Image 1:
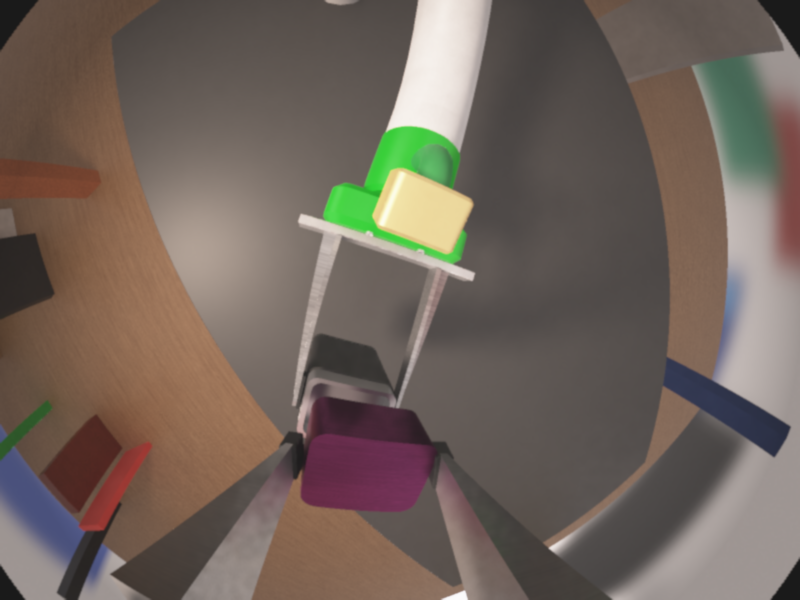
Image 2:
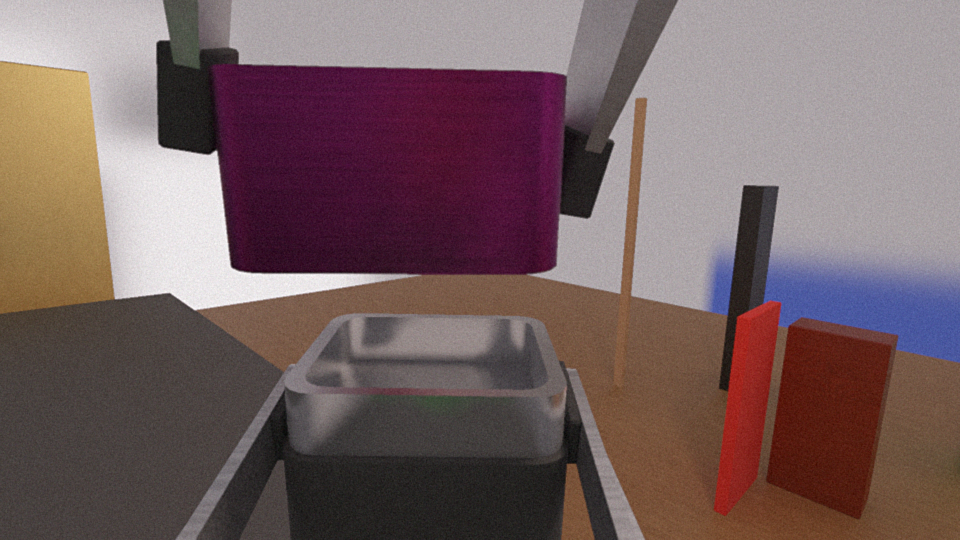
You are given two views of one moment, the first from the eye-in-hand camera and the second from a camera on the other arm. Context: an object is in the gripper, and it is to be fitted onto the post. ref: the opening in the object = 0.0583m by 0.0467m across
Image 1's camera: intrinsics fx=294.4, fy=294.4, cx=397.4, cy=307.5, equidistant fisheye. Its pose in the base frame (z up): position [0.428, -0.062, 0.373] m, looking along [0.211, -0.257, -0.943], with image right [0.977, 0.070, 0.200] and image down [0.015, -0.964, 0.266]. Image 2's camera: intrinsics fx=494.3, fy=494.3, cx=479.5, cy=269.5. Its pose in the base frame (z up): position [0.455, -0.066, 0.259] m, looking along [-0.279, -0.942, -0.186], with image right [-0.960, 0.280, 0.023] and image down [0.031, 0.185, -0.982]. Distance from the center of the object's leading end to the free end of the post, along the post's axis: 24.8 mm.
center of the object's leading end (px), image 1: (359, 439)
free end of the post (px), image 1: (345, 417)
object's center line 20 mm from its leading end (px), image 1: (364, 461)
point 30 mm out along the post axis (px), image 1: (349, 445)
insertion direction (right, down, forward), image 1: [-0.22, -0.20, 0.95]
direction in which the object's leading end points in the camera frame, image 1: [-0.23, -0.21, 0.95]
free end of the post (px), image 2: (433, 347)
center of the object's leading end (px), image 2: (406, 246)
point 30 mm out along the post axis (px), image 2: (433, 221)
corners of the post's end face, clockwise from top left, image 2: (337, 312), (541, 316), (572, 397), (273, 393)
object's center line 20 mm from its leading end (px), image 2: (403, 153)
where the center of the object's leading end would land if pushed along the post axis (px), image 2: (407, 350)
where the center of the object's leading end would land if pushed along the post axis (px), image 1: (355, 416)
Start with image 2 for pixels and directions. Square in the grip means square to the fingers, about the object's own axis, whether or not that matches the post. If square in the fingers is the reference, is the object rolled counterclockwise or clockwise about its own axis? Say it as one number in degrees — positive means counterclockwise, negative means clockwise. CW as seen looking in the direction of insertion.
-12
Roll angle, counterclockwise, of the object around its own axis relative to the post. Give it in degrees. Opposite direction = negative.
2
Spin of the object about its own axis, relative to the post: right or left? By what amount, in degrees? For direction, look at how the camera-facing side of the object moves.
2 degrees right
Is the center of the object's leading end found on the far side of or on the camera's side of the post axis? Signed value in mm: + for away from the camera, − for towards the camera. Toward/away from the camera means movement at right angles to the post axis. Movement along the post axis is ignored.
-1.4
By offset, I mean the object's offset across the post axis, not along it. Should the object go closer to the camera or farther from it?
Farther
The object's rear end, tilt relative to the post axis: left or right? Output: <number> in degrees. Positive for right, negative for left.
0
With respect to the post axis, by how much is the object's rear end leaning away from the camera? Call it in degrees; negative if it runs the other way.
0
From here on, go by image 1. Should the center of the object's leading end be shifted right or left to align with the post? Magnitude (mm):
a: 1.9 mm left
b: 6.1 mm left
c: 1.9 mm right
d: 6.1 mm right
b
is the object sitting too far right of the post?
yes
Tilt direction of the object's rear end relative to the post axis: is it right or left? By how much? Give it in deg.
0 degrees
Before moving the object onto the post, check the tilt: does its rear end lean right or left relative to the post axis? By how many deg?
0 degrees
